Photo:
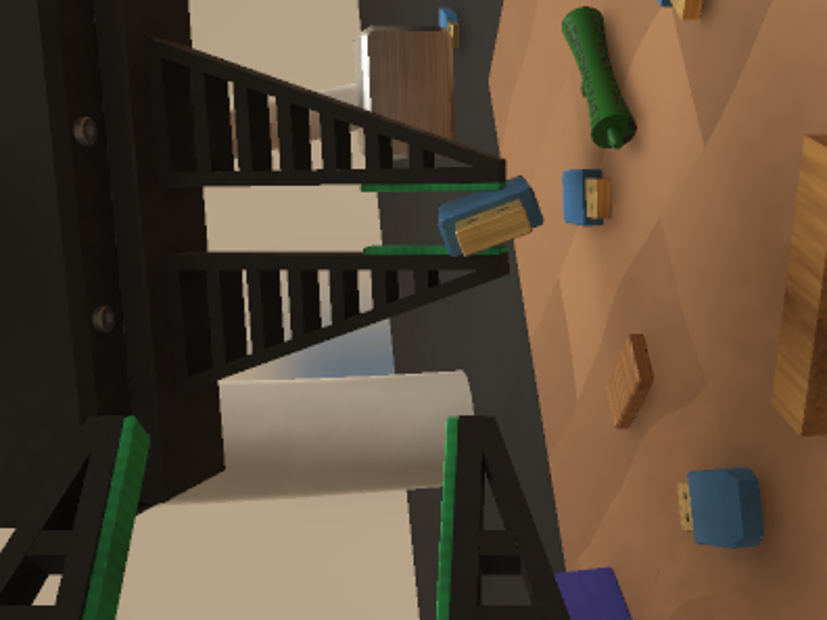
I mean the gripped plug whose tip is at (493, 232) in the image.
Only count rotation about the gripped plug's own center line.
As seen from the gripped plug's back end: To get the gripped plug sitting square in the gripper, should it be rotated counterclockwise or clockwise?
counterclockwise
